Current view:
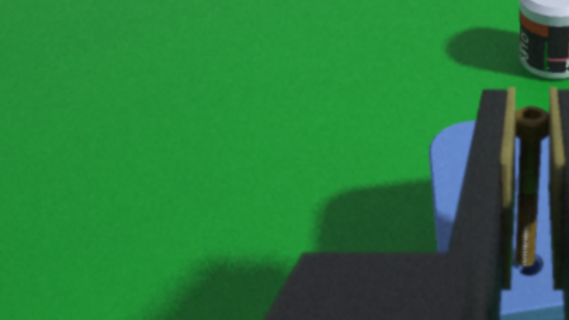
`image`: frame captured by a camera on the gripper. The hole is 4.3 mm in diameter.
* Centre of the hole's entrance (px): [528, 263]
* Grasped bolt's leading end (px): [525, 259]
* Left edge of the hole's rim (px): [516, 263]
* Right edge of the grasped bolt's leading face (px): [535, 259]
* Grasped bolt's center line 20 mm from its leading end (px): [529, 175]
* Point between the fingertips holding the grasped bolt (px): [532, 140]
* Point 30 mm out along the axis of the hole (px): [527, 149]

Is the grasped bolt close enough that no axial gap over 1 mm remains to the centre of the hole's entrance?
Yes
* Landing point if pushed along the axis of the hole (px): [525, 260]
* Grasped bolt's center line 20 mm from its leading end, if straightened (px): [524, 187]

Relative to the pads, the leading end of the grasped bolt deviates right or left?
Left

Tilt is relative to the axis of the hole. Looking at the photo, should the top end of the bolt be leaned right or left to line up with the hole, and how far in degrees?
Left, 2°

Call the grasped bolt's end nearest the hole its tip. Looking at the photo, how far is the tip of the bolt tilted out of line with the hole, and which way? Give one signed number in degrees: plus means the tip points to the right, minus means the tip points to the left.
-2°

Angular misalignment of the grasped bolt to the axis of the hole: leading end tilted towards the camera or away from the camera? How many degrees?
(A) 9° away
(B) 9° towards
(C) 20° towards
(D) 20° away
B

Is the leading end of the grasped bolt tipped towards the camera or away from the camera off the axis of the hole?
Towards

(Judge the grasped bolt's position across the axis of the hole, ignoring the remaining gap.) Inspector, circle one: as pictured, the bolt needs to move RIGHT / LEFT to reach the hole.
Right
